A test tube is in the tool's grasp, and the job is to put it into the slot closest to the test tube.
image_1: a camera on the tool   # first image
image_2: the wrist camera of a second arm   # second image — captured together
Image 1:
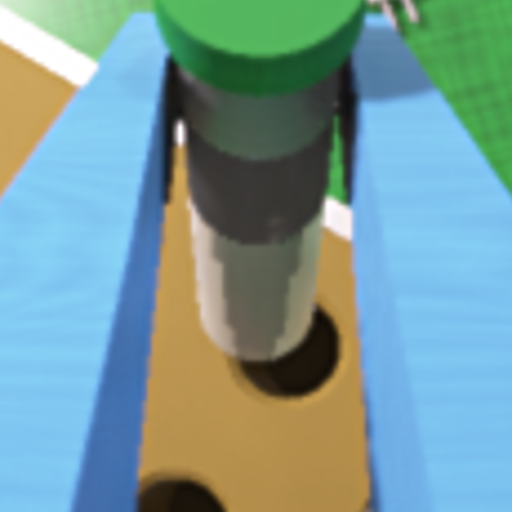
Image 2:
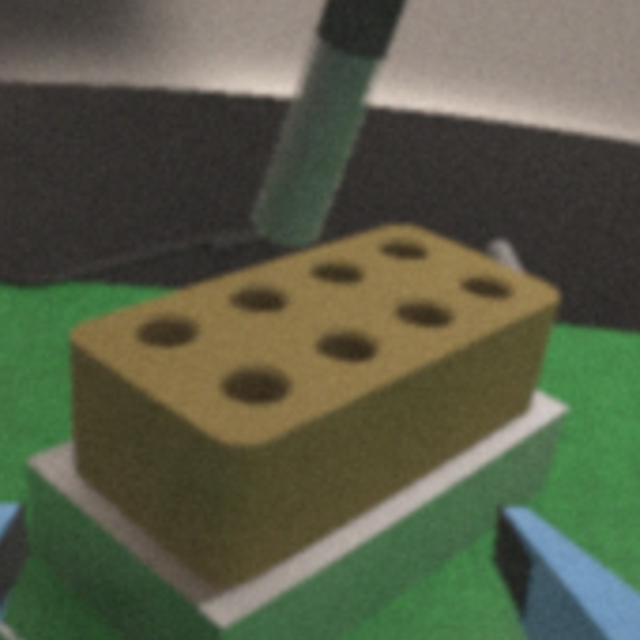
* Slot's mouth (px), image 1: (287, 347)
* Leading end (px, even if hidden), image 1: (256, 308)
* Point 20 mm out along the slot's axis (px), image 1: (274, 342)
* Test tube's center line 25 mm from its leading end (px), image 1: (257, 251)
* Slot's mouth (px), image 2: (253, 383)
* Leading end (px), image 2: (284, 229)
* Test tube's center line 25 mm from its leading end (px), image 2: (315, 140)
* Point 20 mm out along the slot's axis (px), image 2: (260, 315)
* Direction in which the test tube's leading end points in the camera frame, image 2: [-0.25, 0.69, 0.67]
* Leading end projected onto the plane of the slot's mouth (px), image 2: (268, 386)
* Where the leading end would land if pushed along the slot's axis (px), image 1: (287, 323)

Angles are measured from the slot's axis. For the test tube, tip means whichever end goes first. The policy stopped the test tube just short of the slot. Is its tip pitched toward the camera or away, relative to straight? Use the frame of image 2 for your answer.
Its tip is pitched away from the camera.

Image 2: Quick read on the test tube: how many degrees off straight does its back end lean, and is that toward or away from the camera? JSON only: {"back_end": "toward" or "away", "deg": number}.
{"back_end": "toward", "deg": 9.9}

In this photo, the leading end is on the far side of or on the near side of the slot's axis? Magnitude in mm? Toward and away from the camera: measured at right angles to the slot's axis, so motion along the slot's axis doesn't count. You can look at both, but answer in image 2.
0.8 mm to the near side

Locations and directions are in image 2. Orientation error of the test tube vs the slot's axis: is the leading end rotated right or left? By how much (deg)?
12.1 degrees left

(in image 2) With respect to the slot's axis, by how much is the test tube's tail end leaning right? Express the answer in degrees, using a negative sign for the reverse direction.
12.1
